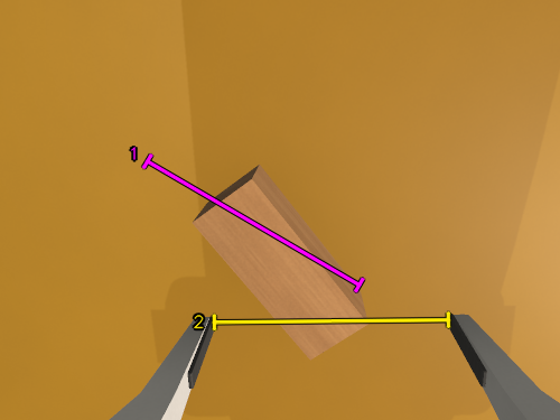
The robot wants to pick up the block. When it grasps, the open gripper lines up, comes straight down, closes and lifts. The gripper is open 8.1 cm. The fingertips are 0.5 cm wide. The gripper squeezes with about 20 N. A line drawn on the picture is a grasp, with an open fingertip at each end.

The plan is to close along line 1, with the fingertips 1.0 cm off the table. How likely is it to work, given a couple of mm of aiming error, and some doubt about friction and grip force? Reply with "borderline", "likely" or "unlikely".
unlikely
